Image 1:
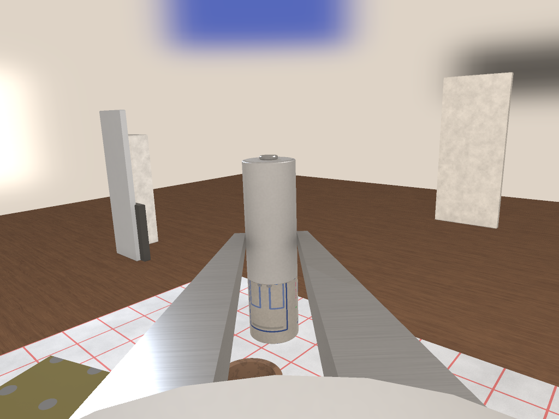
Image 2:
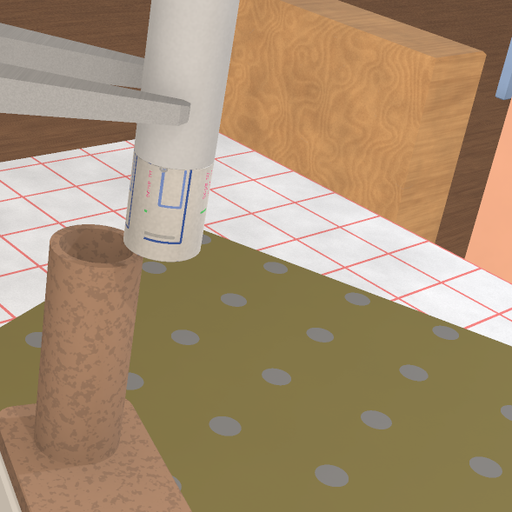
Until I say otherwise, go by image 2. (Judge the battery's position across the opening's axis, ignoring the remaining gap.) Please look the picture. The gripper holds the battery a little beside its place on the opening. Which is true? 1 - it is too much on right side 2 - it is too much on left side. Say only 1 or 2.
1
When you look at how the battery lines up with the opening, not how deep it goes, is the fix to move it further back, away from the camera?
Yes
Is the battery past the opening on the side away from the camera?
No
